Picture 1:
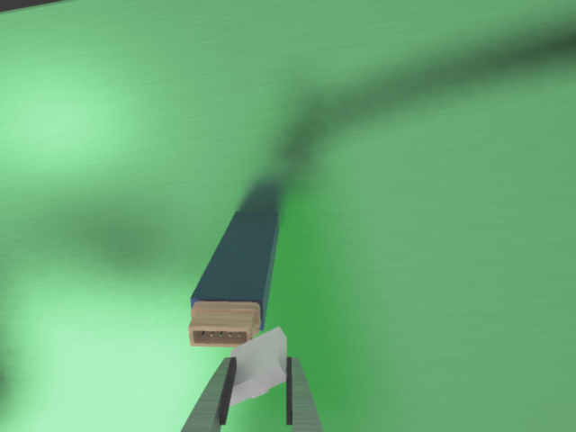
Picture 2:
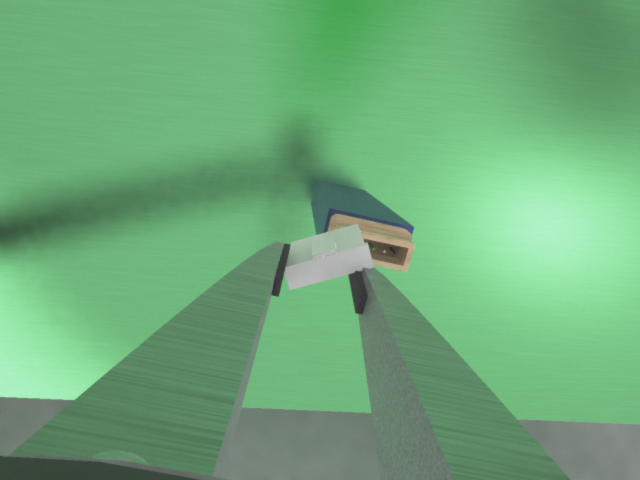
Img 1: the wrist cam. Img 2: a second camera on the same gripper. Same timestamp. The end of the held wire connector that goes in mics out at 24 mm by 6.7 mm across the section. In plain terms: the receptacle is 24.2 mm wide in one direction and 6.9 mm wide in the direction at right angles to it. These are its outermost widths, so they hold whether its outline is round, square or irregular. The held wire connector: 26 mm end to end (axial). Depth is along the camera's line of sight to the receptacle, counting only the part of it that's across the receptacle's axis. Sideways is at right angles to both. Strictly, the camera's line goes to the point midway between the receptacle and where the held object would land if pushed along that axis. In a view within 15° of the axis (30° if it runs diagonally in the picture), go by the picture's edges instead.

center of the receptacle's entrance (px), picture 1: [220, 337]
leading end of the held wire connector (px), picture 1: [259, 343]
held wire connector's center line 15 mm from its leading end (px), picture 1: [256, 366]
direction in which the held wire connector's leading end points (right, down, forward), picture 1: [0.00, -0.28, 0.96]
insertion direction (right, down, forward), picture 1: [0.04, -0.34, 0.94]
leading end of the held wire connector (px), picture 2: [326, 241]
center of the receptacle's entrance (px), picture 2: [374, 250]
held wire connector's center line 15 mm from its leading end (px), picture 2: [327, 255]
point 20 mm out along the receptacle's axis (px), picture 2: [385, 267]
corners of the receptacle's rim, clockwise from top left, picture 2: [344, 234], [408, 248], [403, 265], [339, 252]
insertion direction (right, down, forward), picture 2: [-0.05, -0.24, 0.97]
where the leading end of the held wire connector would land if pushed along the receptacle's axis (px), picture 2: [326, 239]
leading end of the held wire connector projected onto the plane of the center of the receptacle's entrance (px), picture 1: [259, 338]

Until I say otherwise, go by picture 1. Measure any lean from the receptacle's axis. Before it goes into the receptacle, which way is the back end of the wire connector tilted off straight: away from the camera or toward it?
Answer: The back end is tilted 3.9° toward the camera.

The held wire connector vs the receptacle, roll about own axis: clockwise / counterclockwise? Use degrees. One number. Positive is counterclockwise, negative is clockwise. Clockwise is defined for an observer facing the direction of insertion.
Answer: 29.3

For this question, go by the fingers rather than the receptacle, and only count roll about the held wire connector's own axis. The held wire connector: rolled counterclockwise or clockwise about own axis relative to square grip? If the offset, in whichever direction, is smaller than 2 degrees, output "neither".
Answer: counterclockwise

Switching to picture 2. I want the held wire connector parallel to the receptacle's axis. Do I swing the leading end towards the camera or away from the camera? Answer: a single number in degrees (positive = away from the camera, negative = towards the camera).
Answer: 1.5
